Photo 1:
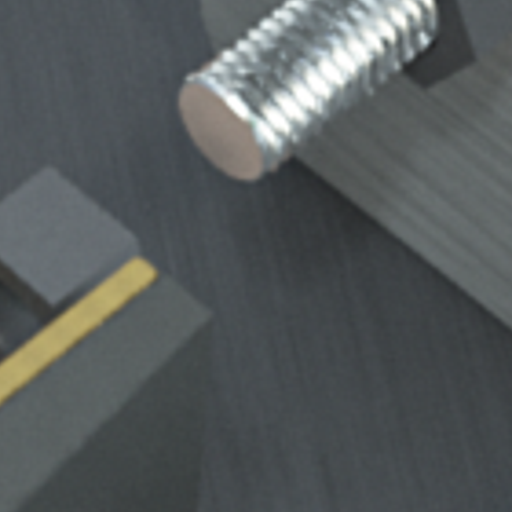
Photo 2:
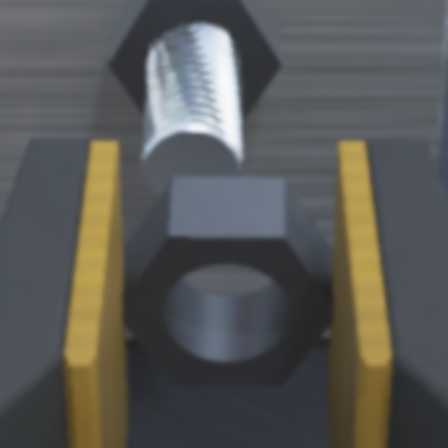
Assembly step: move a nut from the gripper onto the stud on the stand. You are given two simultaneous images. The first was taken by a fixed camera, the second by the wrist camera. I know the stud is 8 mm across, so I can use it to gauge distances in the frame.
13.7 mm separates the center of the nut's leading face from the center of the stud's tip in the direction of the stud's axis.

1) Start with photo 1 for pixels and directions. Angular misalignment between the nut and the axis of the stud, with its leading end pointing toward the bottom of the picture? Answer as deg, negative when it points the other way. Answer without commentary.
0
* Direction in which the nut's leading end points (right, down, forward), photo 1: [0.70, -0.57, 0.43]
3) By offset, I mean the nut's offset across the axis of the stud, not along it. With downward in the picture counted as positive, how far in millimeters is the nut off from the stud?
+1.5 mm
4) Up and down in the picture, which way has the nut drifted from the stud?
Down
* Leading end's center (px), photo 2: [228, 249]
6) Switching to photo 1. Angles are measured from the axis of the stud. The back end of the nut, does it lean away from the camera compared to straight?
Yes
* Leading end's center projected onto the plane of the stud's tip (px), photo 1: [254, 135]
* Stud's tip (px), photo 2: [191, 169]
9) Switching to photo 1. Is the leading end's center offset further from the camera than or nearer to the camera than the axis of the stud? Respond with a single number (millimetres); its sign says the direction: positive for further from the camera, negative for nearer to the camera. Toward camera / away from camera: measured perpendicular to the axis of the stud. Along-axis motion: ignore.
-3.3
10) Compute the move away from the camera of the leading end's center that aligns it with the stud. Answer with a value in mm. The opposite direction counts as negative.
3.3
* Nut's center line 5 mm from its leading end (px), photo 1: [35, 308]
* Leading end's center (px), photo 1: [96, 260]
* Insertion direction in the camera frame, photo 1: [0.68, -0.56, 0.47]
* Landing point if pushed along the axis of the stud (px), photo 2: [228, 144]
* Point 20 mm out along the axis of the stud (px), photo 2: [186, 333]
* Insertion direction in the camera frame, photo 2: [0.00, -0.53, 0.85]
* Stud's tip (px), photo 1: [220, 132]
